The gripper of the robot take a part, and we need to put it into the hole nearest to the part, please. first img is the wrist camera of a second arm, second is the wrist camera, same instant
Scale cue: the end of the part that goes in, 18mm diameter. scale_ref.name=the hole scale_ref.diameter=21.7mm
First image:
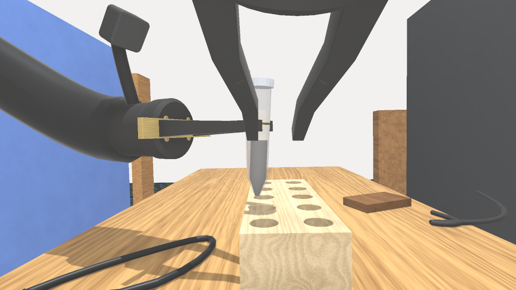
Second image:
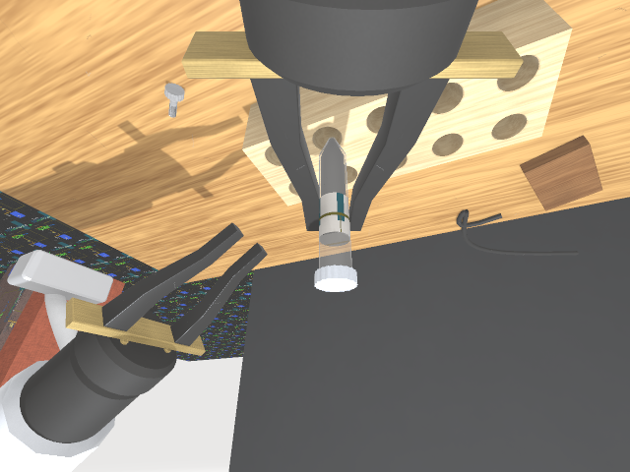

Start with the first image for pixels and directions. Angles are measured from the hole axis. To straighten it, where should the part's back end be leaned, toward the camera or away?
It should be leaned away from the camera.
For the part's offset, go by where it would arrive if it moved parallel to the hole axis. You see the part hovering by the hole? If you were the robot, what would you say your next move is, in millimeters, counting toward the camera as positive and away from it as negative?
+5.6 mm
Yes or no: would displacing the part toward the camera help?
Yes
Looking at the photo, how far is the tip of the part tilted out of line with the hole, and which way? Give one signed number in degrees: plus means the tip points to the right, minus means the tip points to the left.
-3°
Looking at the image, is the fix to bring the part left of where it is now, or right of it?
The fix is to bring it right.
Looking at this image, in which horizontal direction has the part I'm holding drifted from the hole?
To the left.
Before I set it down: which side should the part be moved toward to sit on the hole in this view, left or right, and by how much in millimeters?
Right, 6.0 millimeters
